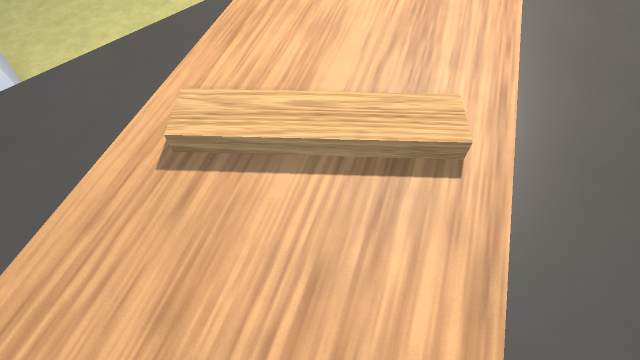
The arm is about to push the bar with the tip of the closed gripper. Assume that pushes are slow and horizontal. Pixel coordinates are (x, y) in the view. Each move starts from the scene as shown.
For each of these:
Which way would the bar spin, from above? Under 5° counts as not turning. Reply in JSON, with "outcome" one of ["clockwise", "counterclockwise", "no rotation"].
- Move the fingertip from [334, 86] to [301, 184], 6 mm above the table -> {"outcome": "clockwise"}
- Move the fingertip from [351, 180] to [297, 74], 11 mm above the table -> {"outcome": "counterclockwise"}
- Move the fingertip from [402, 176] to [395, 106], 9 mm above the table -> {"outcome": "counterclockwise"}
